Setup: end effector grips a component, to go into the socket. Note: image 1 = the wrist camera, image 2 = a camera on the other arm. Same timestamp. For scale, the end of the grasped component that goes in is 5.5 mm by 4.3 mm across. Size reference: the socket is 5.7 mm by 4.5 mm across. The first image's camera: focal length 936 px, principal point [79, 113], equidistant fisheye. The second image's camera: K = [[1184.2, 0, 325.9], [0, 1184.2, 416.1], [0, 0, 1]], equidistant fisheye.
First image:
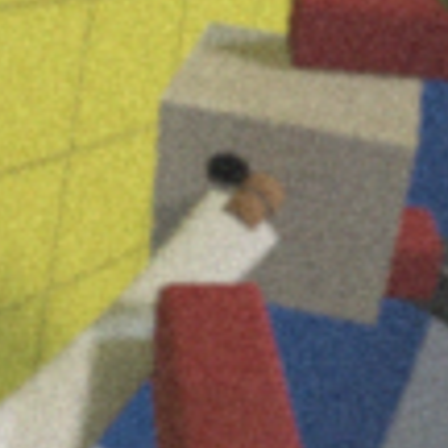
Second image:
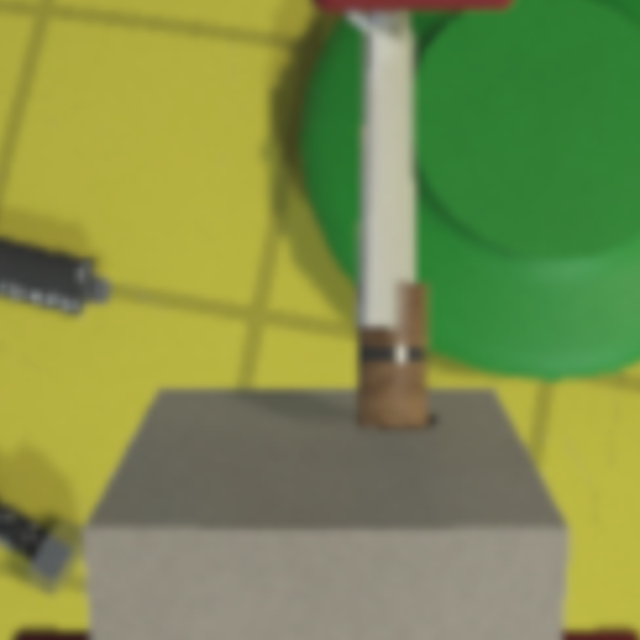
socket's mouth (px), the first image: [227, 173]
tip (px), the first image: [264, 191]
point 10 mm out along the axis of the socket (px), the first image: [208, 215]
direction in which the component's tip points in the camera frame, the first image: [0.54, -0.38, 0.75]
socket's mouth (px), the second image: [397, 419]
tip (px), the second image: [387, 425]
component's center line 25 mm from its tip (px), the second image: [388, 65]
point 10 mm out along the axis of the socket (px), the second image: [399, 283]
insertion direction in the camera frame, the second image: [0.00, 0.96, 0.27]
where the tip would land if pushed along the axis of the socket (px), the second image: [387, 438]
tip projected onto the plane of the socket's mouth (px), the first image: [265, 187]

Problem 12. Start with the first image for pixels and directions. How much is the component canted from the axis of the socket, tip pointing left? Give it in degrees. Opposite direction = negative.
-12

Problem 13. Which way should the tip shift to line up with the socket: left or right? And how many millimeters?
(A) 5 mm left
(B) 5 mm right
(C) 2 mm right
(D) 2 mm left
A

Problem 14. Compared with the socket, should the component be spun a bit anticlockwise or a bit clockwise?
anticlockwise

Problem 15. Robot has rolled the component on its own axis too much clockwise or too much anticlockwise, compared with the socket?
clockwise
